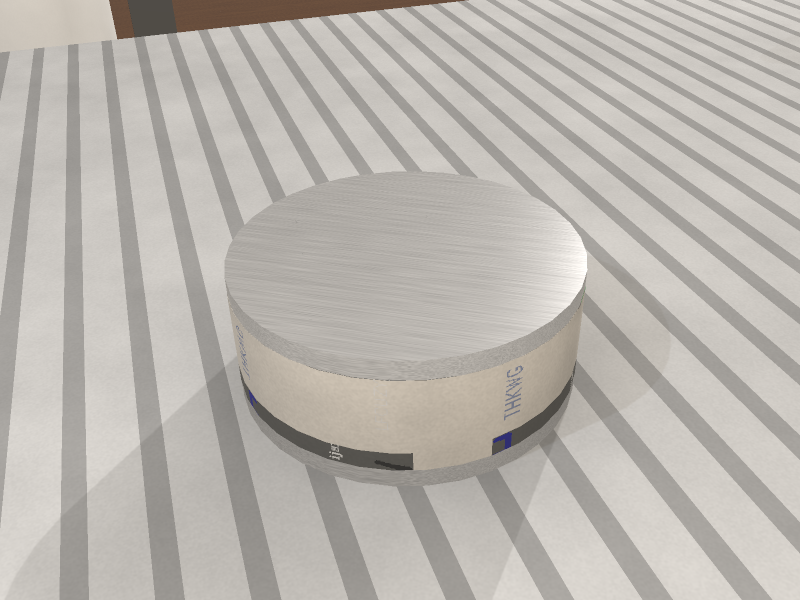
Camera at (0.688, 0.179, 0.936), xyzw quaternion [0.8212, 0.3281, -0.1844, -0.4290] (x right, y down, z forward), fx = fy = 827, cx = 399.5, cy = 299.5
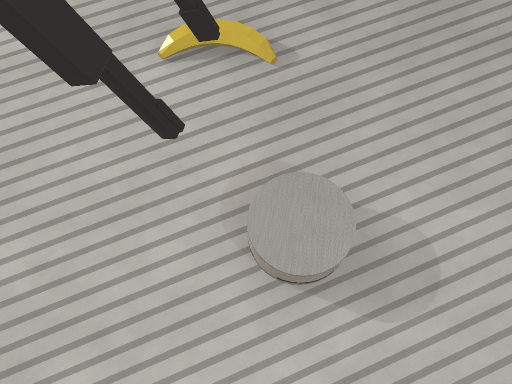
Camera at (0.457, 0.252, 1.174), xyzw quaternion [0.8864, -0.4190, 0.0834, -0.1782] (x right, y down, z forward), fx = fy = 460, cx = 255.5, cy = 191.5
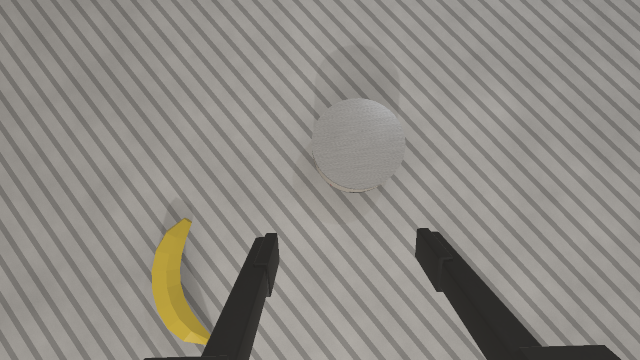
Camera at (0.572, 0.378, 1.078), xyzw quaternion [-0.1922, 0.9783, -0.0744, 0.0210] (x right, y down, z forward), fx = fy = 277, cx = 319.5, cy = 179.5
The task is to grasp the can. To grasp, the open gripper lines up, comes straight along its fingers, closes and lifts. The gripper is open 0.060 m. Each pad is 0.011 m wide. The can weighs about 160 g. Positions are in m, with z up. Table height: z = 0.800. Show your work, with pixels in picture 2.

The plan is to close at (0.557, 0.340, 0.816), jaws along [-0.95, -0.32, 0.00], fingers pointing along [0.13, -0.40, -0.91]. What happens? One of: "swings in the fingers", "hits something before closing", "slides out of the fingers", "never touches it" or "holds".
Open fingertips: (237, 243) and (263, 179)
Their height above the table: 0.016 m
Way in: clear.
The fingers overlap it by 0.011 m from their tips.
They meet a corner or a slope.
That's too steep for friction to hold.
Answer: slides out of the fingers
